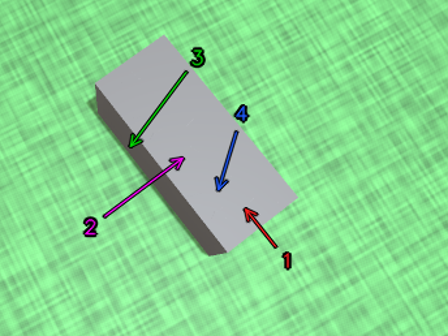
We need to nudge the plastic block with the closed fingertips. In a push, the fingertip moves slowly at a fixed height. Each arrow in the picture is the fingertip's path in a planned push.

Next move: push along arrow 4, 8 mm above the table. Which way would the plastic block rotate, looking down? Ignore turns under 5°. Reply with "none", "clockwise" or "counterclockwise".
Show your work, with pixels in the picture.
The push goes from [236, 131] to [218, 189].
In the picture, it goes mostly down.
The center of mass is at [187, 150]. Projected to the push's height, it's at [183, 158].
The push's line passes right of the center of mass.
Pushing down, right of the center of mass, turns it clockwise.
Answer: clockwise
